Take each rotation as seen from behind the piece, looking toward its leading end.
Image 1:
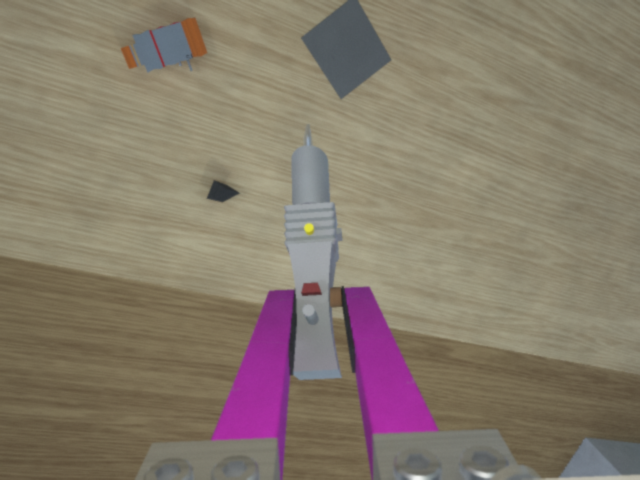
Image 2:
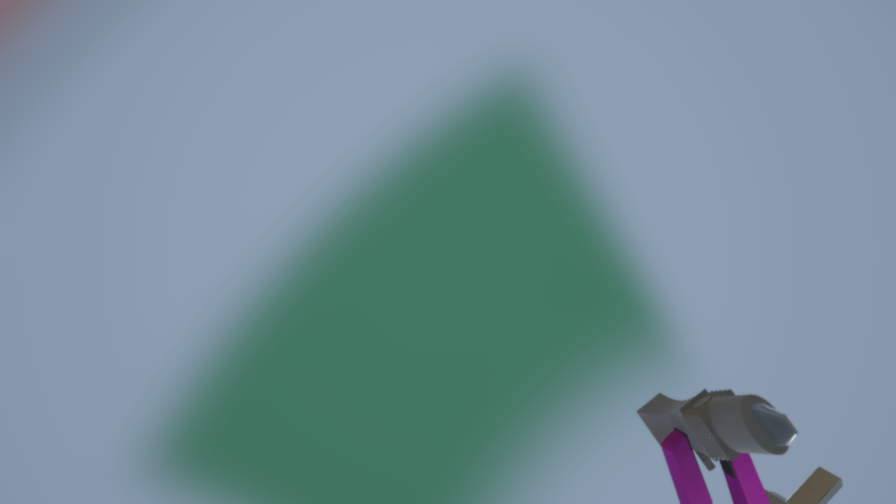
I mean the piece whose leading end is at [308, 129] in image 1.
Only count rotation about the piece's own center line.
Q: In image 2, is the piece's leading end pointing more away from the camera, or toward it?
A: toward
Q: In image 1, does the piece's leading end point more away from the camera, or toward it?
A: away
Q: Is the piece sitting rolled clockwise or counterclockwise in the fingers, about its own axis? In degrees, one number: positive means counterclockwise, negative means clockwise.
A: 4
